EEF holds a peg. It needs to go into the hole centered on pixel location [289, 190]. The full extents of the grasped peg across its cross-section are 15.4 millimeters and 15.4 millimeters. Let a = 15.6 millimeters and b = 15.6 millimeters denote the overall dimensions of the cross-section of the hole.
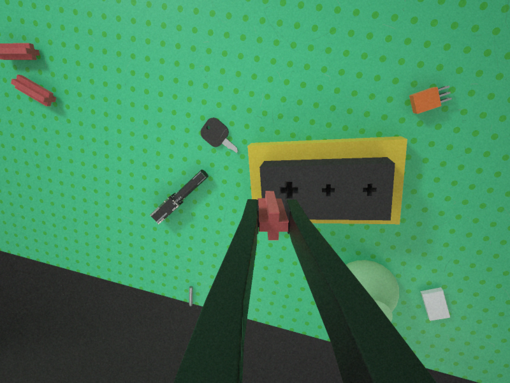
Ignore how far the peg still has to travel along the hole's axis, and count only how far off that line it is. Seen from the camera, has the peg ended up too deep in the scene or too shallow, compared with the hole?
Too shallow
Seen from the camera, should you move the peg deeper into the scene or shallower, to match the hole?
Deeper
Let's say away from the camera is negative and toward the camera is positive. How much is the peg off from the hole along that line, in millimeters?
+12.1 mm
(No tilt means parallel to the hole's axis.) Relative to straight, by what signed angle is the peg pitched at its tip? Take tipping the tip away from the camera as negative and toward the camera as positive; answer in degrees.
-6°
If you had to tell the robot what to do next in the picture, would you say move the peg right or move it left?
I'd say move it right.
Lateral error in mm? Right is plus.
-11.6 mm
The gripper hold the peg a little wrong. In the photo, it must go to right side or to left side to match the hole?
Right side
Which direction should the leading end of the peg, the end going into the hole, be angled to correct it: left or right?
right
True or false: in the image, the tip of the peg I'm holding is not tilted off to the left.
False
